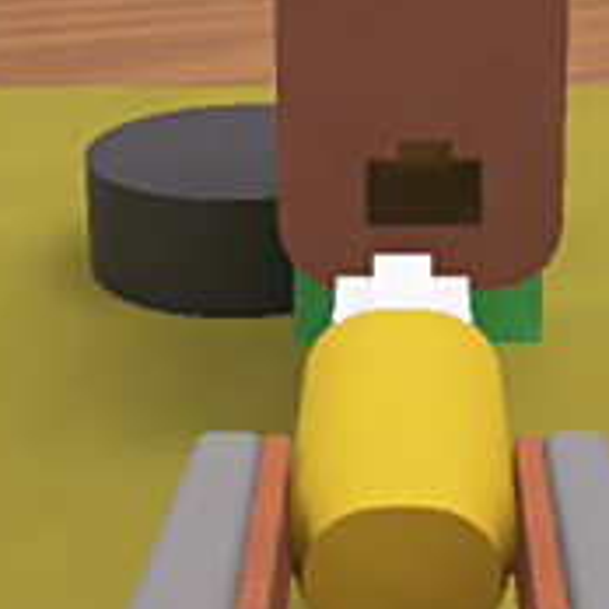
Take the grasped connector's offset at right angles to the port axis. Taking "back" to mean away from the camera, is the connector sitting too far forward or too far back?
too far back
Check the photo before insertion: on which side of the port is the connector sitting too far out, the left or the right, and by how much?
The left, 2 mm
